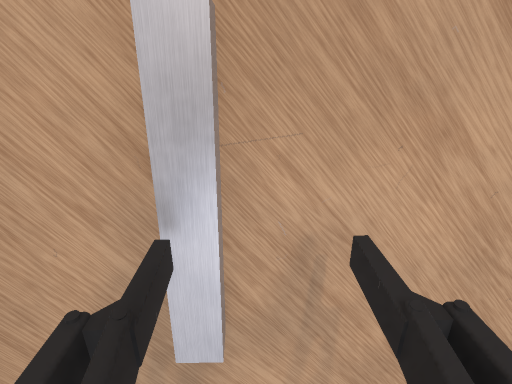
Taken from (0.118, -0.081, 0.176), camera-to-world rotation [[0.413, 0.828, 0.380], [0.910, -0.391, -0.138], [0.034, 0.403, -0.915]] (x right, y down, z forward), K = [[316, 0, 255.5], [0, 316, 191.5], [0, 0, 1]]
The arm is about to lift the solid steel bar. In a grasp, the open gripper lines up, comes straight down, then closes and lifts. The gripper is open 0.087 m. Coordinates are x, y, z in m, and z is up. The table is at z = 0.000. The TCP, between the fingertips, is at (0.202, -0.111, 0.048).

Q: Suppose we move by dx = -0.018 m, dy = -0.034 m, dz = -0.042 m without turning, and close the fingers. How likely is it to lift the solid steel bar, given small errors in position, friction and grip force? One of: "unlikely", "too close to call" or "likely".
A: likely

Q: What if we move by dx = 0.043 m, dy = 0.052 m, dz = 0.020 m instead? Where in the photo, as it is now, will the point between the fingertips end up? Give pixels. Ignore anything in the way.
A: (407, 307)

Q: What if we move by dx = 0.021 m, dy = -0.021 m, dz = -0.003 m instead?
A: (241, 293)

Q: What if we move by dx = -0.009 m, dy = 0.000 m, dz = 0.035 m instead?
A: (257, 288)
